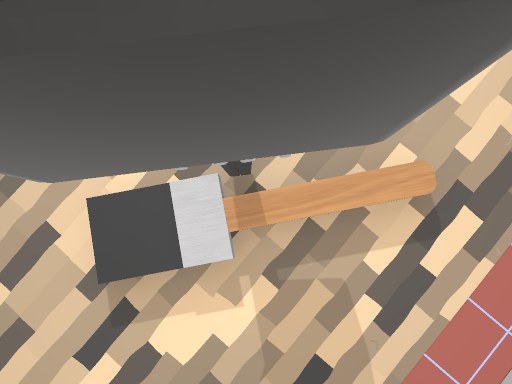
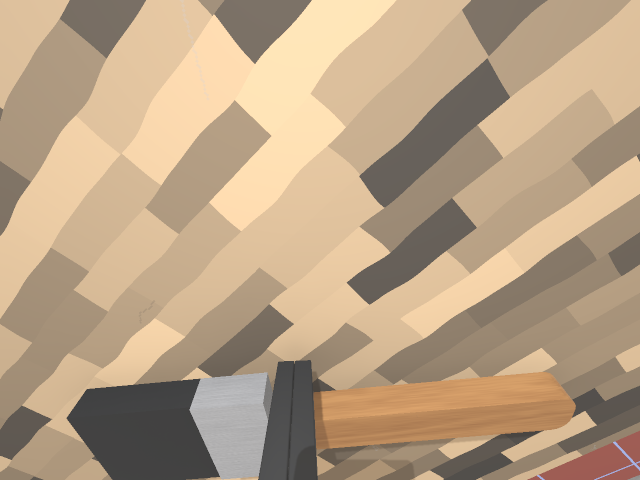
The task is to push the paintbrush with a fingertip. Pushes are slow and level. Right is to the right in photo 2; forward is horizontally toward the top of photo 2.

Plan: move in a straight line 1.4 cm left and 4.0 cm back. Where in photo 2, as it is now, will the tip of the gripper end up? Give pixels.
(265, 444)

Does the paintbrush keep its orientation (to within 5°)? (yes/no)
yes

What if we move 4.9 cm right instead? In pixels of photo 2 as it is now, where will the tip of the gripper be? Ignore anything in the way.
(433, 373)

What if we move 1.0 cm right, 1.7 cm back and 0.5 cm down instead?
(323, 396)
